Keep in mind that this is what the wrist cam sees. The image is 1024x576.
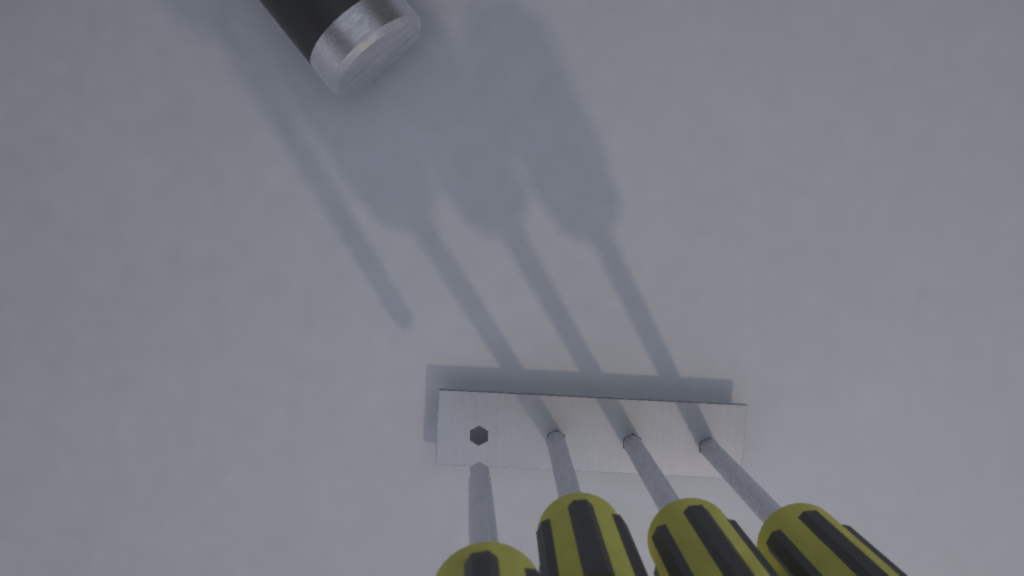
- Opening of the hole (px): (478, 435)
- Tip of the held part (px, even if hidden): (479, 472)
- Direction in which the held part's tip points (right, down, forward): [-0.07, -0.01, 1.00]
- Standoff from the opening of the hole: 0.0347 m
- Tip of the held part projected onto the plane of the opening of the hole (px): (482, 437)
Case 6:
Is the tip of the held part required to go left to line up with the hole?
Yes
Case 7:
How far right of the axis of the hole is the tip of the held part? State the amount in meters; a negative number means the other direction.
0.0014
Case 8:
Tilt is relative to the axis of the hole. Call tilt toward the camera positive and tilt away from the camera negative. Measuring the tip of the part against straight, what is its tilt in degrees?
-5.0°
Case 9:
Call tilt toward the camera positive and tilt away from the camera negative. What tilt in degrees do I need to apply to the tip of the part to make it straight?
+5.0°
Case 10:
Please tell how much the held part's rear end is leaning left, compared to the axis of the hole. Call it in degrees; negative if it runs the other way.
-2.6
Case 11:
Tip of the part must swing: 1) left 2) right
2
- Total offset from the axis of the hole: 0.0015 m
